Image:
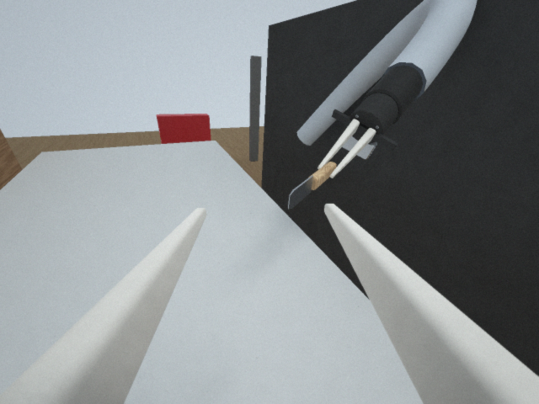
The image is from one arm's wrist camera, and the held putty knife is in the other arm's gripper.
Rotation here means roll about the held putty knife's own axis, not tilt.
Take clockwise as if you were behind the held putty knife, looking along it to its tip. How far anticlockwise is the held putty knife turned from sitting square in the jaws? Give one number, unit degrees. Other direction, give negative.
-18

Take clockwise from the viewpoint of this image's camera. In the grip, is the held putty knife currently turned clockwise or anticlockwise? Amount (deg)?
18 degrees anticlockwise
